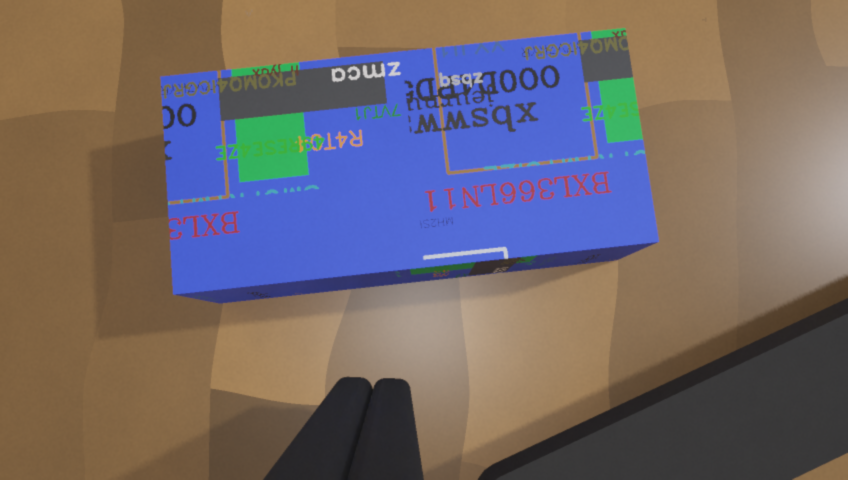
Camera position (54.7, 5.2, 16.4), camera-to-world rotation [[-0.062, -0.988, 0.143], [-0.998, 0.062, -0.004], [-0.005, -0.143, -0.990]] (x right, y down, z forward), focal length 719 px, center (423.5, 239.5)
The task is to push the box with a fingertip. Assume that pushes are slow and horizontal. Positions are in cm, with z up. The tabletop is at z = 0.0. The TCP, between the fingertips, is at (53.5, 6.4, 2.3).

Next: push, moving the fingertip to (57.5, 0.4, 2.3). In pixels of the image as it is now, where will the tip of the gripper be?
(659, 187)

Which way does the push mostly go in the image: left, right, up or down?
right

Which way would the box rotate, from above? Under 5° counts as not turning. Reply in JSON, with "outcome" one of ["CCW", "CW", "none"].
{"outcome": "CCW"}
